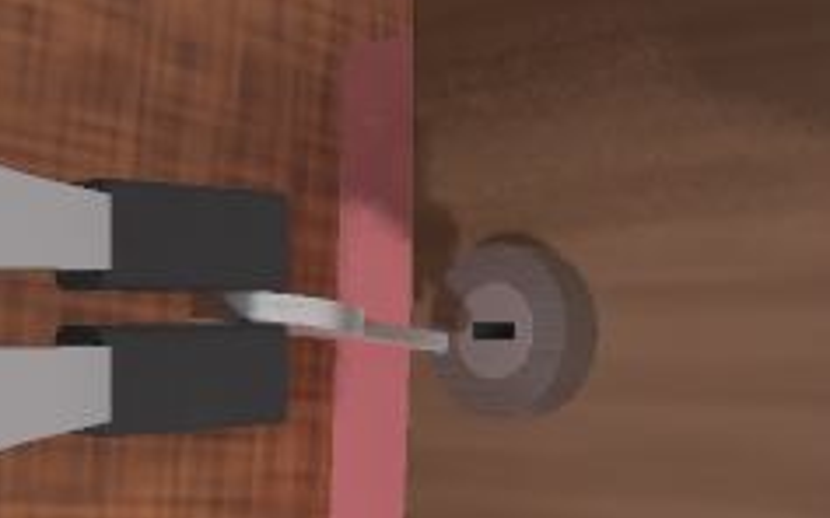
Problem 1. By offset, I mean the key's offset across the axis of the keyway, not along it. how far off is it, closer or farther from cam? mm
farther, 2.4 mm
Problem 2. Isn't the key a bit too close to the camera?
No
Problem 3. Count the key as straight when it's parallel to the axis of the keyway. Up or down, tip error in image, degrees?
Down 4°
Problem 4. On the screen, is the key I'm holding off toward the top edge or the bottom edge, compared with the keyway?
bottom
